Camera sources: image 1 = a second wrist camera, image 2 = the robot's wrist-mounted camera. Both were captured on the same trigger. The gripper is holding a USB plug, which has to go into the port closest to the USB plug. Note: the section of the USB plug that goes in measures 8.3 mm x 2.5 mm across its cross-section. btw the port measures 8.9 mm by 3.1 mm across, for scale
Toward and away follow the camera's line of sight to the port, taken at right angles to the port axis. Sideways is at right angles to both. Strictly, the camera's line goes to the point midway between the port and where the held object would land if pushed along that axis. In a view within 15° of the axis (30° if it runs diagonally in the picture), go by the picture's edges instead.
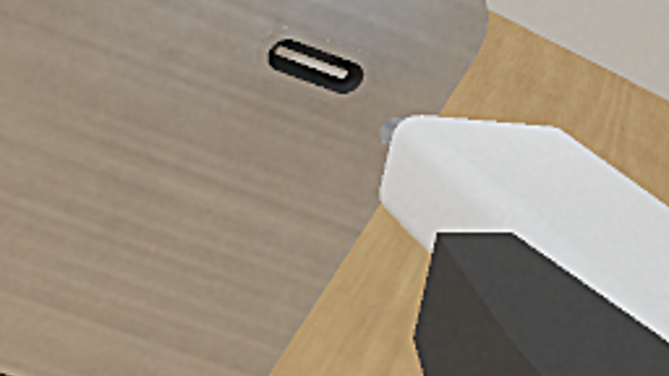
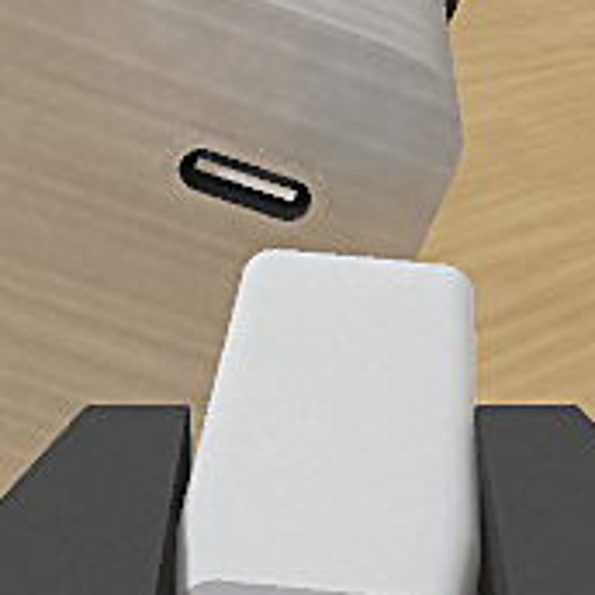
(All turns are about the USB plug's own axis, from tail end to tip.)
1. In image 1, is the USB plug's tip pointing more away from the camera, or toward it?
away

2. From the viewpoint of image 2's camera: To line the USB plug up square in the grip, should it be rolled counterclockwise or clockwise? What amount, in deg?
counterclockwise, 4°

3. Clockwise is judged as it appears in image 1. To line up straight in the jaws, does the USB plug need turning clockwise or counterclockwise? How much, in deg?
counterclockwise, 4°
